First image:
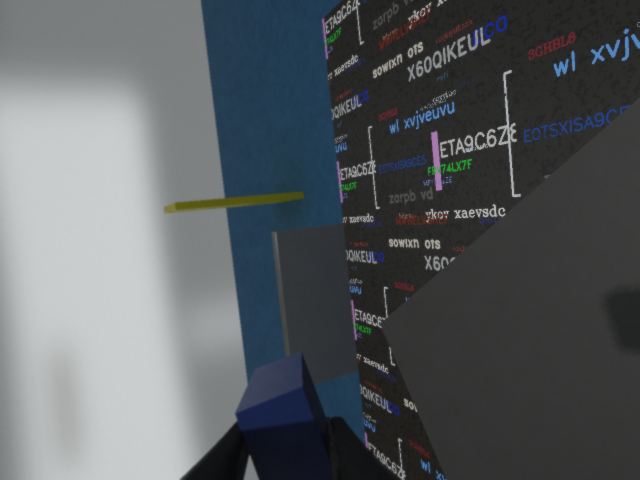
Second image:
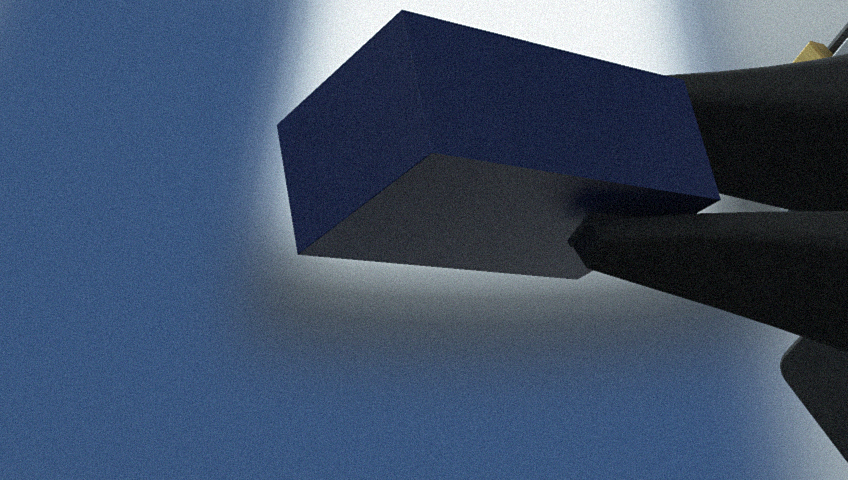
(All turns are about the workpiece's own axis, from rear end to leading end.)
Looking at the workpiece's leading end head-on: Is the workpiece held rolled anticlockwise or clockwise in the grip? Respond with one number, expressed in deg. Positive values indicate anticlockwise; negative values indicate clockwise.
-20
